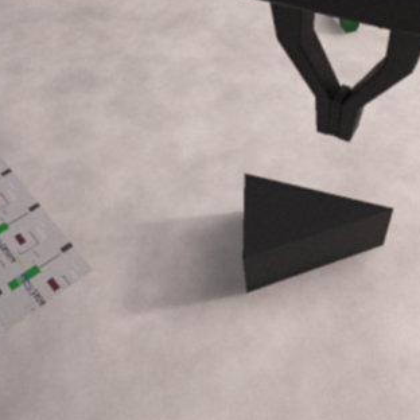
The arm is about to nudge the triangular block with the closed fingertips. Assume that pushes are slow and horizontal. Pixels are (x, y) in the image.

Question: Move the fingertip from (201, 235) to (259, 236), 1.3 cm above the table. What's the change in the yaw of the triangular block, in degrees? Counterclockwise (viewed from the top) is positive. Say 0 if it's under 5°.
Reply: 0
